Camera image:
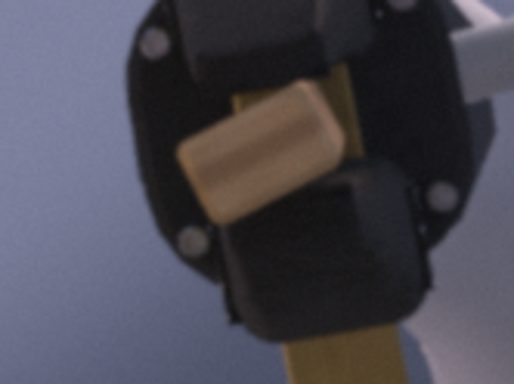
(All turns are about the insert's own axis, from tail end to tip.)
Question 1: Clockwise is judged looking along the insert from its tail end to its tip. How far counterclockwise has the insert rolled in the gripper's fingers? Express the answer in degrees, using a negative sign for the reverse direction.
-17
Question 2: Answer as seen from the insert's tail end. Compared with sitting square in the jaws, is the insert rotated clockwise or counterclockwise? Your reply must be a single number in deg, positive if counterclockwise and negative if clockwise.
-17
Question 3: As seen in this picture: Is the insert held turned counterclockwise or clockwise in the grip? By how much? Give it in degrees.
counterclockwise, 17°
